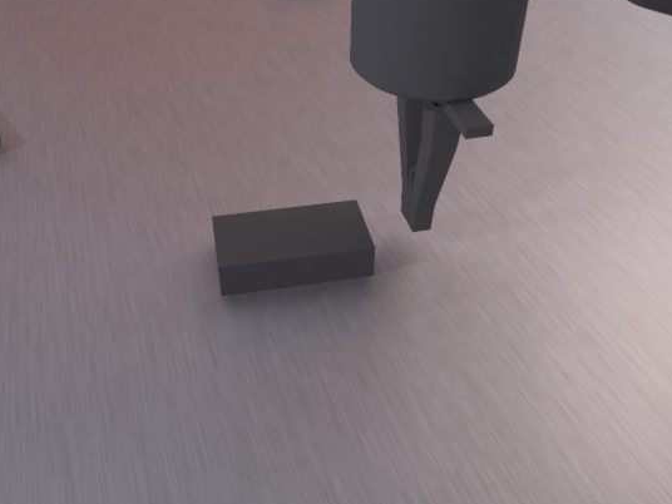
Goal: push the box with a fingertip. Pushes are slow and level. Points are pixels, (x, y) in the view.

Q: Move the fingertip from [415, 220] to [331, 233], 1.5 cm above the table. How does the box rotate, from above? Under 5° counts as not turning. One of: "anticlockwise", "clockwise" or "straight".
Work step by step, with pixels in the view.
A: In the view, it goes mostly left.
The center of mass is at [291, 245]. Projected to the push's height, it's at [291, 239].
The push's line passes through the center of mass.
Pushing left, through the center of mass, slides it with almost no turn.
Answer: straight
